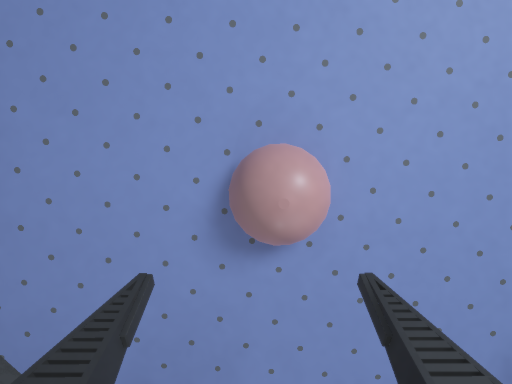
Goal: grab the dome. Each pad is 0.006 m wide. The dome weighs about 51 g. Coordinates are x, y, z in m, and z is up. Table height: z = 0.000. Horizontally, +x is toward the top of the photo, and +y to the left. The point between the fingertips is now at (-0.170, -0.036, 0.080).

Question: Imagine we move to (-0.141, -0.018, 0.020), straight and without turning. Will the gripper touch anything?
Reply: Yes
